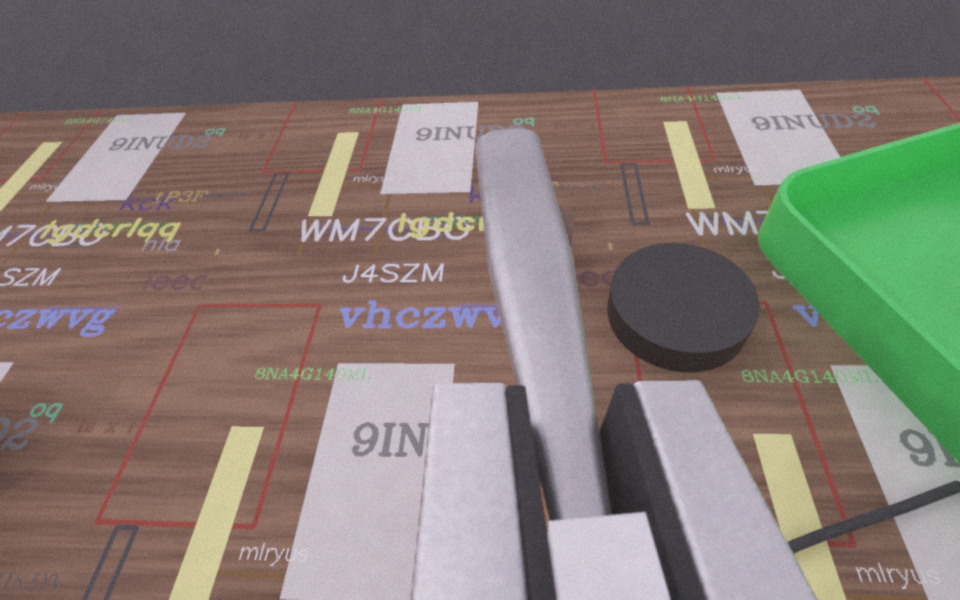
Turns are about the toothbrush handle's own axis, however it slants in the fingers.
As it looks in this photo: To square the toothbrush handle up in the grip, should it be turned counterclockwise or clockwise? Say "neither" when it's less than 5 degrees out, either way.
Clockwise
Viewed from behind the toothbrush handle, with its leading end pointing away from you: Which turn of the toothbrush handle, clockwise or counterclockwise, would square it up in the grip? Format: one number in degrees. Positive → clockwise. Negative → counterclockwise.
8
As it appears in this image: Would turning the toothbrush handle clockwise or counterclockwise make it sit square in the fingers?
Clockwise
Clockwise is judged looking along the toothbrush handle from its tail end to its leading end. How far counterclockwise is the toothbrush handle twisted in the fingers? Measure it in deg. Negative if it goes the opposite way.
8
